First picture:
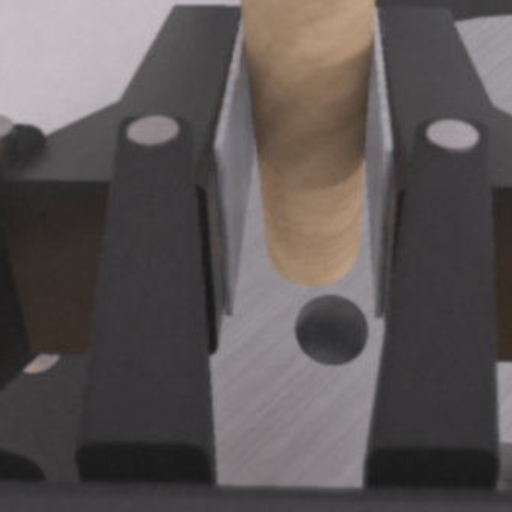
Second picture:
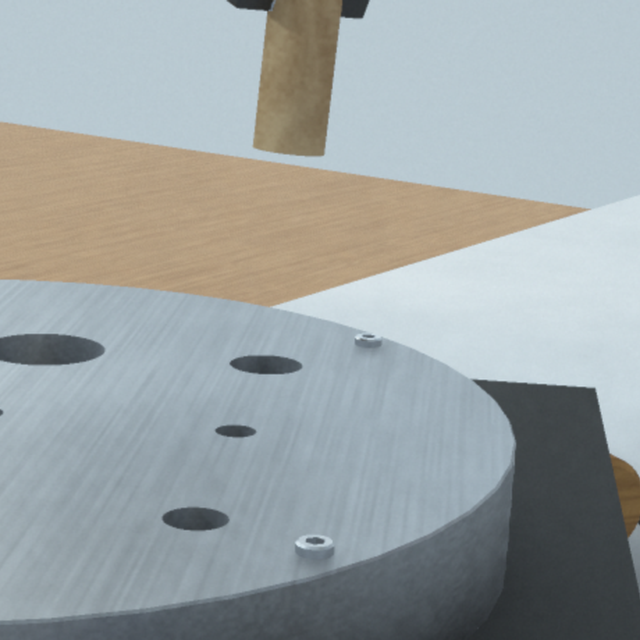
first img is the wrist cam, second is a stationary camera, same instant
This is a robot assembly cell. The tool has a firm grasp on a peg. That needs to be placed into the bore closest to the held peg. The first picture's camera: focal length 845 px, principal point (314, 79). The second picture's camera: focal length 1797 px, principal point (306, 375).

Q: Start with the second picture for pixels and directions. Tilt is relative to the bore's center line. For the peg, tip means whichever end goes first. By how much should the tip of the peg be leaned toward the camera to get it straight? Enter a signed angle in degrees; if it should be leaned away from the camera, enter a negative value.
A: -3°

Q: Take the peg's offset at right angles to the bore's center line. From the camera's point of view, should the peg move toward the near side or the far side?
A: Toward the near side.

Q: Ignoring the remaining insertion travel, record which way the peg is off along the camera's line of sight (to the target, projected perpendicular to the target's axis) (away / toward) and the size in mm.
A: Away, 8.2 mm

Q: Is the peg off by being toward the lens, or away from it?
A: Away from the lens, 8.2 mm.

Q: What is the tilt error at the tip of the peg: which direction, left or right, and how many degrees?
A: Left, 4°

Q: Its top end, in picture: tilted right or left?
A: right

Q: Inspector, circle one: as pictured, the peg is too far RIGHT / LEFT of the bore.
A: Right
